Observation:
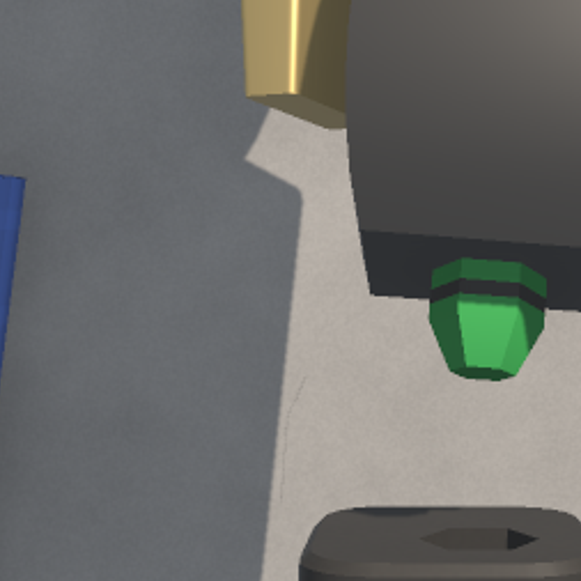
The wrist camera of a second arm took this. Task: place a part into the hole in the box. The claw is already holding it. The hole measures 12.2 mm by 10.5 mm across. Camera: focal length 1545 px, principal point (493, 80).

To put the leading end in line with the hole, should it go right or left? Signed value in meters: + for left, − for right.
0.0002
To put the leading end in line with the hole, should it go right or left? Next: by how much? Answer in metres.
0.0002 m left
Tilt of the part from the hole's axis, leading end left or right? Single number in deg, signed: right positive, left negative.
-4
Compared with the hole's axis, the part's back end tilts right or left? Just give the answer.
Right
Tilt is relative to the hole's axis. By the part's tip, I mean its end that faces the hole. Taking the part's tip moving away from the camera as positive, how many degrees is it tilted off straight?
-18°
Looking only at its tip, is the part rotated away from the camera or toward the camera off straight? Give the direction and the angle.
Toward the camera, 18°
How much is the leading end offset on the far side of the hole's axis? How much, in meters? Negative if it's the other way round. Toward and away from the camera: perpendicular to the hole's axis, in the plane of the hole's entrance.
0.0003
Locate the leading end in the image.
(482, 373)
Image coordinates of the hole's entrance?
(479, 538)
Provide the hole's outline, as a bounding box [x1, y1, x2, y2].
[421, 528, 536, 550]
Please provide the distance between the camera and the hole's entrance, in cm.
16.1 cm
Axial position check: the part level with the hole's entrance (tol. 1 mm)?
No
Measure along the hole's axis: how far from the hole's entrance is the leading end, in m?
0.0163 m
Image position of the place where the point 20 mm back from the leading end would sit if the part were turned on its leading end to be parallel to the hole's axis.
(484, 175)
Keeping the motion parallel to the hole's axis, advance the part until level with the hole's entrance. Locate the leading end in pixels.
(481, 538)
